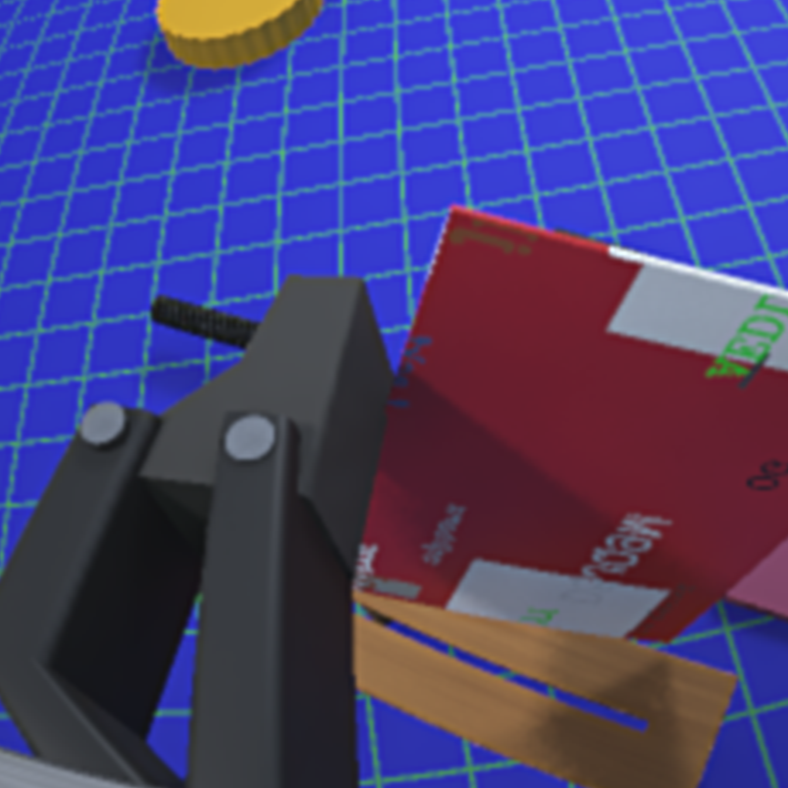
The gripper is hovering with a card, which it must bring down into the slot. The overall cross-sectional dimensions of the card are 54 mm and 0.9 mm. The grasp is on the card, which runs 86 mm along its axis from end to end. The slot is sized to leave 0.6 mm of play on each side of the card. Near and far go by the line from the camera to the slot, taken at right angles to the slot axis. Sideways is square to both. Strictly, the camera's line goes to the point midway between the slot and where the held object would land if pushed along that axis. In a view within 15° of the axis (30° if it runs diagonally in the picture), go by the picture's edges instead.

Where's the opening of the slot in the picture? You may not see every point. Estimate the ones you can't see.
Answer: (488, 666)

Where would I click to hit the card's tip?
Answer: (505, 618)

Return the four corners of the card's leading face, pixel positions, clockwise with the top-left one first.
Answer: (342, 582), (660, 638), (660, 643), (341, 588)

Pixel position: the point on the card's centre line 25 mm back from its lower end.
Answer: (550, 557)

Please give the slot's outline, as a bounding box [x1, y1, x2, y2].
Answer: [345, 598, 647, 731]

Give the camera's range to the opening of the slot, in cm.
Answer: 17.2 cm

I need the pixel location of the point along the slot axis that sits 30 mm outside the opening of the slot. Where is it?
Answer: (449, 606)

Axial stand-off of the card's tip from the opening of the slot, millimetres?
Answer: 12.4 mm

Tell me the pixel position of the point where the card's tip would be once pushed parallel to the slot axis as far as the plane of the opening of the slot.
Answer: (517, 641)

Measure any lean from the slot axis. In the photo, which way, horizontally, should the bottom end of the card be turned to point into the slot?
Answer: Right

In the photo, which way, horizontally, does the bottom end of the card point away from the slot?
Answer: Left

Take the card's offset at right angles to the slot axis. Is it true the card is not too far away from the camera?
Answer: No

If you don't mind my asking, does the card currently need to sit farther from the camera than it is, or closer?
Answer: closer

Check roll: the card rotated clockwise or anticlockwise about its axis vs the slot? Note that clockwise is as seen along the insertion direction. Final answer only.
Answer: anticlockwise

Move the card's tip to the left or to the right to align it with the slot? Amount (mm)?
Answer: 6.3 mm left

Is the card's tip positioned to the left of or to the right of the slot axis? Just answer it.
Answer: right

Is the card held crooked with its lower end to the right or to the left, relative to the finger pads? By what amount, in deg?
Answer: 21.8 degrees left
